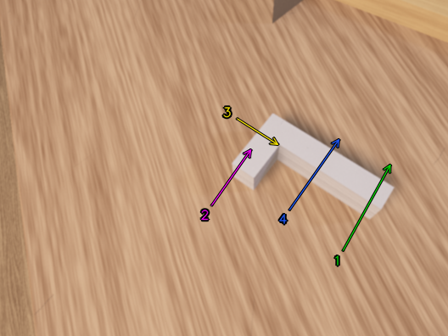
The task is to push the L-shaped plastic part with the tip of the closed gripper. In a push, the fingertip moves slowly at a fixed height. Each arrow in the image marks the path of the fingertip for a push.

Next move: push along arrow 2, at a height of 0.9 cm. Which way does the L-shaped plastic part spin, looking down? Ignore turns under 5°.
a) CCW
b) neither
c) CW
c

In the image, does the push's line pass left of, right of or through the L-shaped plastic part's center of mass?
Left of it

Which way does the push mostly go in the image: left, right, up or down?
up

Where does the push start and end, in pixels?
From [211, 205] to [250, 149]
